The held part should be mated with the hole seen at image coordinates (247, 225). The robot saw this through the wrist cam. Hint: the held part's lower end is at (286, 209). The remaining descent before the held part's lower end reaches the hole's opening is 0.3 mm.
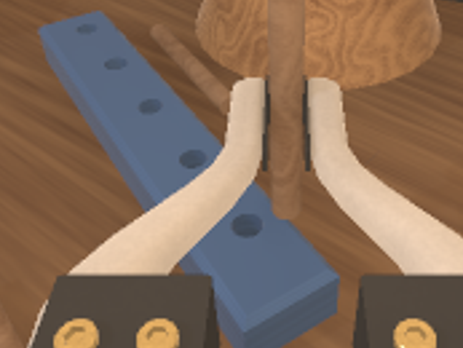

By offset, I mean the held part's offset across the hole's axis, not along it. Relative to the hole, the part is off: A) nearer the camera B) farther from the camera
B
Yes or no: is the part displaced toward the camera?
No
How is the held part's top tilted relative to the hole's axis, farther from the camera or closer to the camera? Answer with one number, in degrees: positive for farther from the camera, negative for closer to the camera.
0
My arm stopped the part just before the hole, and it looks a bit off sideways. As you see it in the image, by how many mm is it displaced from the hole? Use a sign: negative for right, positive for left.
-7.9 mm
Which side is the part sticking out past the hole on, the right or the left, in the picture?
right
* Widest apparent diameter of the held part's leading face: 29 px
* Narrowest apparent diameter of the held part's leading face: 21 px
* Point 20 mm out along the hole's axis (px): (242, 148)
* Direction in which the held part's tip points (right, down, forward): [0.00, 0.79, 0.61]
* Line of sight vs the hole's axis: 42°
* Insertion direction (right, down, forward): [0.00, 0.79, 0.61]
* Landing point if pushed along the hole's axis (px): (286, 210)
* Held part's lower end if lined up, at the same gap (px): (247, 224)
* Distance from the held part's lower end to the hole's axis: 8.7 mm
